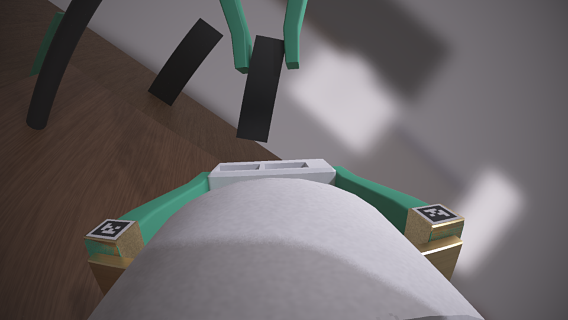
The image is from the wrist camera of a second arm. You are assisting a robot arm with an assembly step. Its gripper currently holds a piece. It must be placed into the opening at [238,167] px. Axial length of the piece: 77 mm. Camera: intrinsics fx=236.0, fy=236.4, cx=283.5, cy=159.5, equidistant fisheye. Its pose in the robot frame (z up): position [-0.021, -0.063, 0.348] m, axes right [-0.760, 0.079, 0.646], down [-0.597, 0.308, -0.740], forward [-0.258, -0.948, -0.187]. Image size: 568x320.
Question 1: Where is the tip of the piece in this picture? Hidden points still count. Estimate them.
(251, 139)

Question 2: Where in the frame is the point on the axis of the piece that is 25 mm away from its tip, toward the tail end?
(257, 106)

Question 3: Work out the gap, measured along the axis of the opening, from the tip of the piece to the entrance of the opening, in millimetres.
17.3

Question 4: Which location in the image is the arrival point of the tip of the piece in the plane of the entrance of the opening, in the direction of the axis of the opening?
(252, 162)

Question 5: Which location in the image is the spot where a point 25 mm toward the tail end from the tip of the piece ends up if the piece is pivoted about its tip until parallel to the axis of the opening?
(250, 105)

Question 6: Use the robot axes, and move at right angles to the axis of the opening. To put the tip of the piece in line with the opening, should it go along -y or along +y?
+y

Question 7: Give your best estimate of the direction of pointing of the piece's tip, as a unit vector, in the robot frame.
[-0.48, 0.12, -0.87]

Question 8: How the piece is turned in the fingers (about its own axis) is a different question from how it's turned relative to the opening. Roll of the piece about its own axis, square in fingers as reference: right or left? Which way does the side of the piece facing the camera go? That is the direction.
right

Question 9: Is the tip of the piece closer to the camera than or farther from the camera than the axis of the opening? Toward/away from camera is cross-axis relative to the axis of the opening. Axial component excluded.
farther

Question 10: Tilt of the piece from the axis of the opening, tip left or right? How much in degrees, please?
13° left

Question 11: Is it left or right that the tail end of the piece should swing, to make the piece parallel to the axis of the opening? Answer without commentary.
left

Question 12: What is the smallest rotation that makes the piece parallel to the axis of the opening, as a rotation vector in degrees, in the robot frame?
[1, 13, 1]

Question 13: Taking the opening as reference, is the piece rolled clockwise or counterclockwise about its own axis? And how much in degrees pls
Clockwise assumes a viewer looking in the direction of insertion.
4° counterclockwise
